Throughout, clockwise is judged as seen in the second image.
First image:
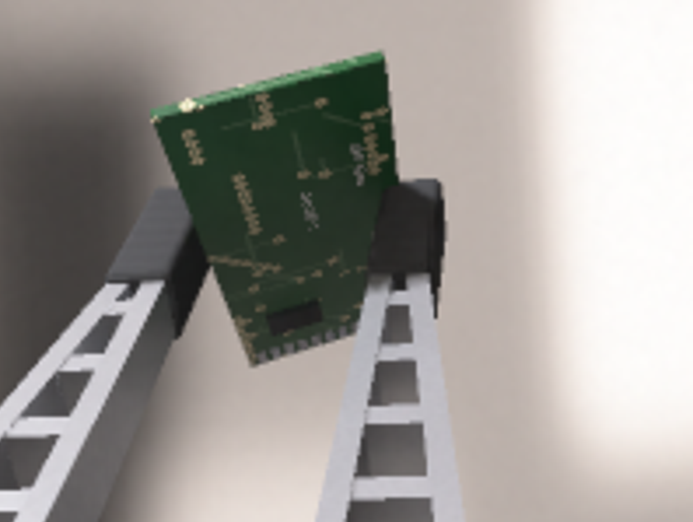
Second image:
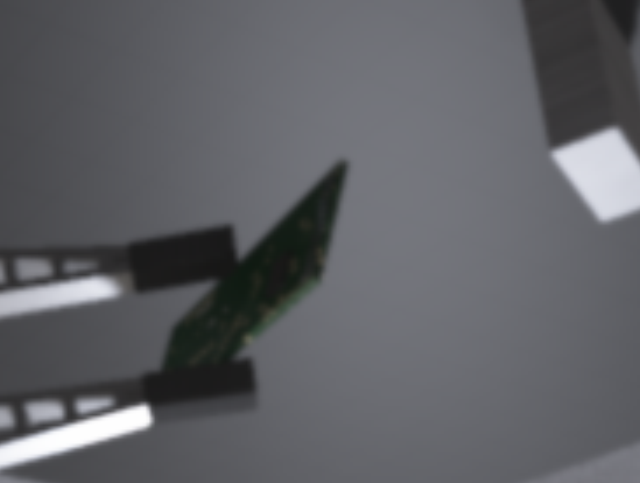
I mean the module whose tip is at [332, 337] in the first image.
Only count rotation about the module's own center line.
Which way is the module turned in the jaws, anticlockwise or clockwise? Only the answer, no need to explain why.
clockwise

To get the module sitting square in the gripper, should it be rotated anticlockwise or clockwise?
anticlockwise
